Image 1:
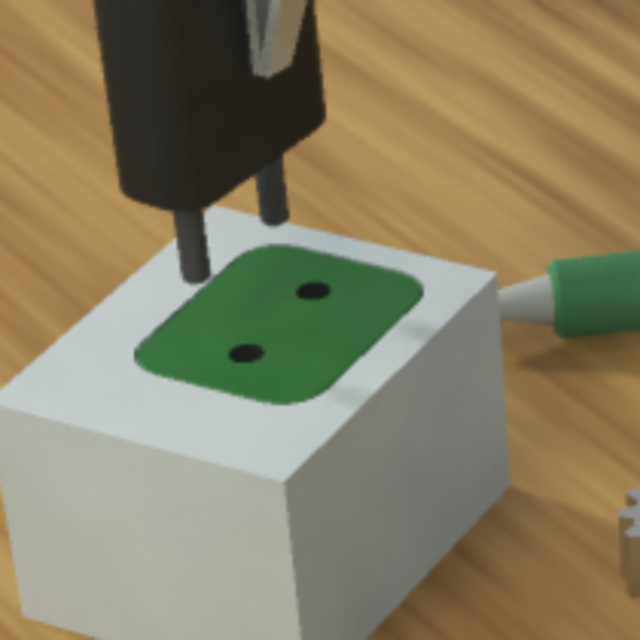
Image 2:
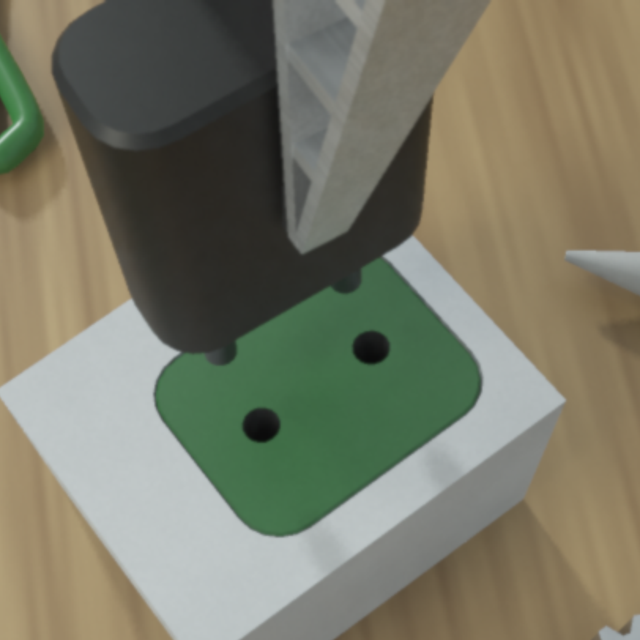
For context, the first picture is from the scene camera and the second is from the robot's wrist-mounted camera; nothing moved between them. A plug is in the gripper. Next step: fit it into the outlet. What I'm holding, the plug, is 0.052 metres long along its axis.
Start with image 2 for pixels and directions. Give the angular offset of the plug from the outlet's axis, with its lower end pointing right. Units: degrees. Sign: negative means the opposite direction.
0
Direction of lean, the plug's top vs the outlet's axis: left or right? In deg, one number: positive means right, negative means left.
0
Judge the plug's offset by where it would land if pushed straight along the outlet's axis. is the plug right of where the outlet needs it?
no
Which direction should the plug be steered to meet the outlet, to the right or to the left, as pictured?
It should be steered to the right.
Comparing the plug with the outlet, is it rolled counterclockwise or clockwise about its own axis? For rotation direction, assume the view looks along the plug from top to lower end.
clockwise
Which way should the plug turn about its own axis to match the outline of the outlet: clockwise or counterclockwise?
counterclockwise
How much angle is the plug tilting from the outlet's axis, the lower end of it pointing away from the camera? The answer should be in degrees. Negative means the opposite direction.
-1
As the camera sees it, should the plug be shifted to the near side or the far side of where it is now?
the near side
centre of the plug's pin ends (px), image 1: (236, 249)
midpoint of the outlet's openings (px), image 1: (280, 321)
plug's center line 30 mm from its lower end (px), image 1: (213, 61)
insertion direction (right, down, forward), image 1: [0.06, 0.76, 0.64]
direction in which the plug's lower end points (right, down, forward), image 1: [0.07, 0.77, 0.63]
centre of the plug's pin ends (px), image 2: (283, 316)
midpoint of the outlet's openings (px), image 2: (316, 386)
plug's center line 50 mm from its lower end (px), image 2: (249, 16)
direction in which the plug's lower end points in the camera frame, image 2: [0.08, 0.31, 0.95]
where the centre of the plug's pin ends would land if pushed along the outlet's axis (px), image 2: (288, 356)
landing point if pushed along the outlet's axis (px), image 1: (243, 314)
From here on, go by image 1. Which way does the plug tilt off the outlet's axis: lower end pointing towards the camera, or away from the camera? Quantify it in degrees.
towards, 1°
